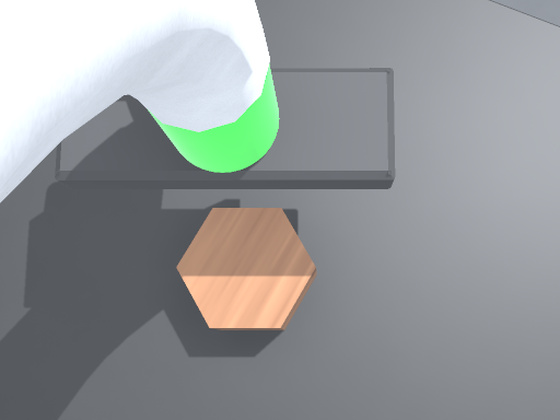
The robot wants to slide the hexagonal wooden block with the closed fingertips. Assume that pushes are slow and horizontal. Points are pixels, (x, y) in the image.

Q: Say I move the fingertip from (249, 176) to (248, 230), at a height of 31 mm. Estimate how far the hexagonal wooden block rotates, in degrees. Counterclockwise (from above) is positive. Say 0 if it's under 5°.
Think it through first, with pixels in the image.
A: In the image, it goes mostly down.
The center of mass is at (250, 271).
The push's line passes through the center of mass.
Pushing down, through the center of mass, slides it with almost no turn.
Answer: 0
